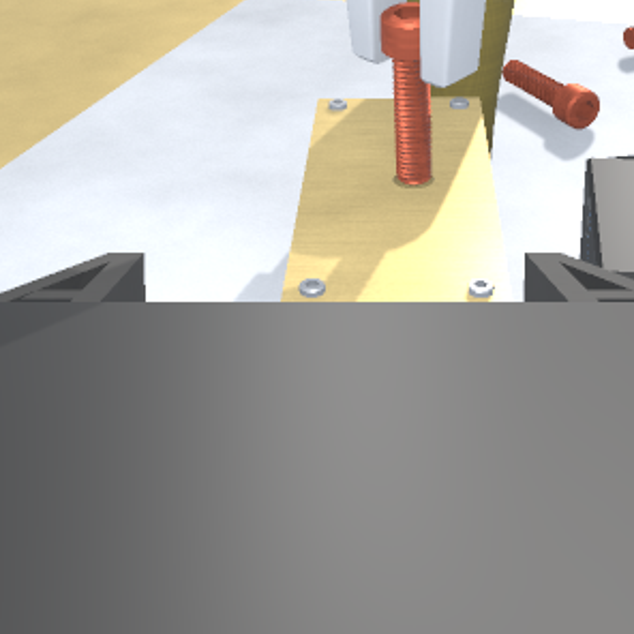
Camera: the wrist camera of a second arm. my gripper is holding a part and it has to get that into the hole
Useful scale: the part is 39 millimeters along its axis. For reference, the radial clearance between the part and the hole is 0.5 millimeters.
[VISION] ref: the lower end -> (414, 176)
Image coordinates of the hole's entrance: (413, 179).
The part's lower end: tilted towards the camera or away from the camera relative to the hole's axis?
away
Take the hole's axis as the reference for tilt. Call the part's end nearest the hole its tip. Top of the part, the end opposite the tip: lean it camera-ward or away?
Away
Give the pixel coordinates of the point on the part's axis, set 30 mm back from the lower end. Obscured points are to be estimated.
(411, 52)
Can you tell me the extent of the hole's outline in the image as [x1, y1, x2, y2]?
[393, 170, 434, 188]
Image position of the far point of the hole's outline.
(413, 170)
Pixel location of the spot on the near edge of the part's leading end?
(414, 185)
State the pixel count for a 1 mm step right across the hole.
4.6
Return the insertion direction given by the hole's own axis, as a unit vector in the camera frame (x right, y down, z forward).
[0.03, 0.91, 0.40]
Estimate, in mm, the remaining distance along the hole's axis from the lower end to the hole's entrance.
0.7 mm
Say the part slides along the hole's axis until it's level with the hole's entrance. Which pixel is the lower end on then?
(414, 179)
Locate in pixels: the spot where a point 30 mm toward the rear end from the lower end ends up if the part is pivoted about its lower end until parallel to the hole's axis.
(413, 47)
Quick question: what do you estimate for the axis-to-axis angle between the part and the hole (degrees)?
5°
